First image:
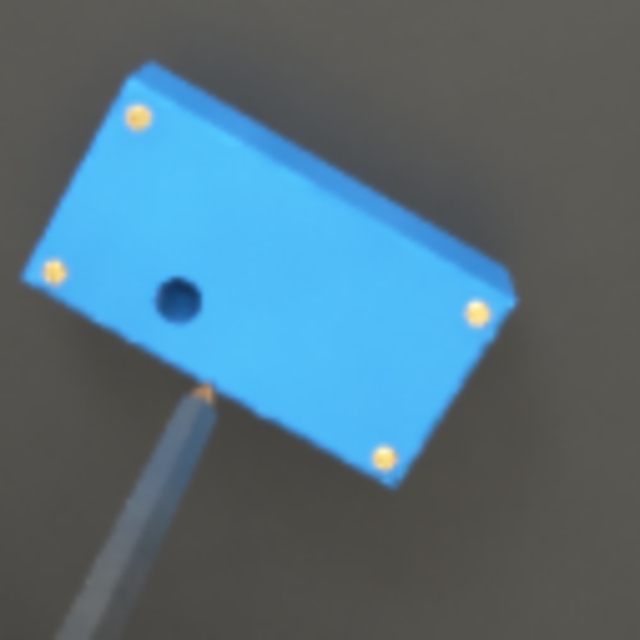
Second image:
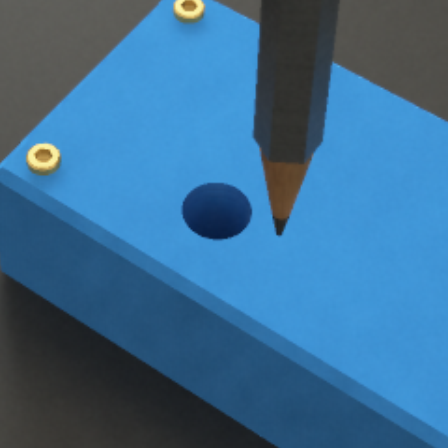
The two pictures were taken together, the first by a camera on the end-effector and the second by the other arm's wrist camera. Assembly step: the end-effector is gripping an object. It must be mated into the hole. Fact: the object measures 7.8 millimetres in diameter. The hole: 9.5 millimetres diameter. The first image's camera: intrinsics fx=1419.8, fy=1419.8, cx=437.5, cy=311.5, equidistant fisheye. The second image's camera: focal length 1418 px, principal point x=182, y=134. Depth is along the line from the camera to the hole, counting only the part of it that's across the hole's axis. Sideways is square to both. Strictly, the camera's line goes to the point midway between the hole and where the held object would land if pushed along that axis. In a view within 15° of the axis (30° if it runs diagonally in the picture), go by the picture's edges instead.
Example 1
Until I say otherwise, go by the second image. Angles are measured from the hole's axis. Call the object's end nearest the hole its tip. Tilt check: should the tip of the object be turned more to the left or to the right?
left
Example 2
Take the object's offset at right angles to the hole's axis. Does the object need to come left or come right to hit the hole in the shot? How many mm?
Left, 8 mm
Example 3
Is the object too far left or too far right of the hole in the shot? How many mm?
Right, 8 mm
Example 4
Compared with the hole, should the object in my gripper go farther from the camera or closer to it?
It should go farther from the camera.
